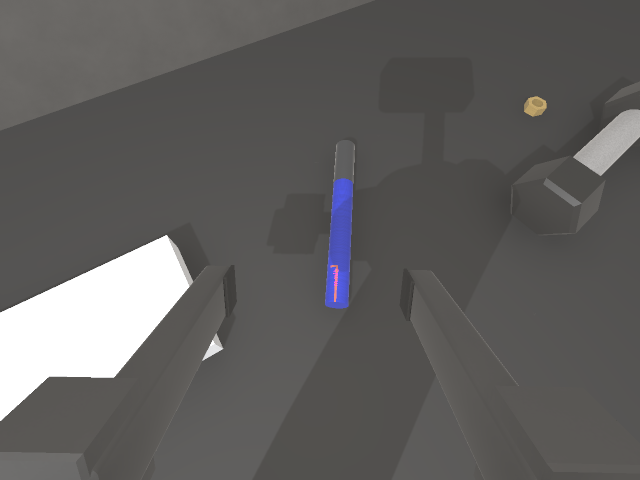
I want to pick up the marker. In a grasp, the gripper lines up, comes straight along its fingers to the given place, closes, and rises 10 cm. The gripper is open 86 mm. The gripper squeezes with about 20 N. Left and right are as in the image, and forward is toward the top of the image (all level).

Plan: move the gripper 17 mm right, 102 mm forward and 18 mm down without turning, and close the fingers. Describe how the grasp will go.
The fingers miss it, and close on air.

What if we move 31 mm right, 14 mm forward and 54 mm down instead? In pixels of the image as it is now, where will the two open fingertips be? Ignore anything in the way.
(300, 289) and (425, 292)

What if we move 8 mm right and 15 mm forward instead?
(254, 256) and (413, 259)

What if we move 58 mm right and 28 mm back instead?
(350, 338) and (527, 342)

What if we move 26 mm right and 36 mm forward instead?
(288, 222) and (439, 226)

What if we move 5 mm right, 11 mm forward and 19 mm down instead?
(253, 276) and (399, 279)

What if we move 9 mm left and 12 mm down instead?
(224, 290) and (380, 293)

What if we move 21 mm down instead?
(243, 295) and (392, 298)

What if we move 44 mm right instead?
(319, 283) and (484, 287)
